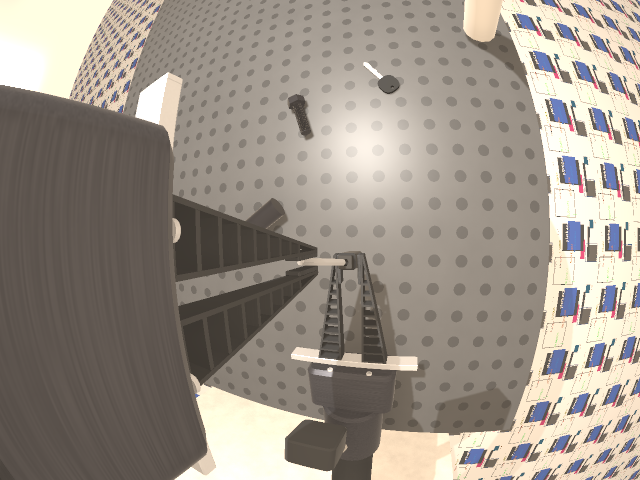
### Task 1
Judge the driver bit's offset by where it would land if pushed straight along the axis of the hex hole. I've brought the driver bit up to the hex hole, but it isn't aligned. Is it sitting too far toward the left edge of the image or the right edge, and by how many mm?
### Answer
The left edge, 1 mm
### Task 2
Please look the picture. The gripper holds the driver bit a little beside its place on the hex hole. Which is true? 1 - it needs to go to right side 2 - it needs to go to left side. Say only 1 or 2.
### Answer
1
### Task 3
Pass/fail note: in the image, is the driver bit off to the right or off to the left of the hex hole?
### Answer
Off to the left
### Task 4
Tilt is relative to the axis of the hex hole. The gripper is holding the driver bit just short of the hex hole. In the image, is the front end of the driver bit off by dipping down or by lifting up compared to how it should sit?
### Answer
down
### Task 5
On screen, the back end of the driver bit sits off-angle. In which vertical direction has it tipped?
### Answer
Up
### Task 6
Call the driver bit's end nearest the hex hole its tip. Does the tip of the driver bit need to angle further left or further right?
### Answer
Further left
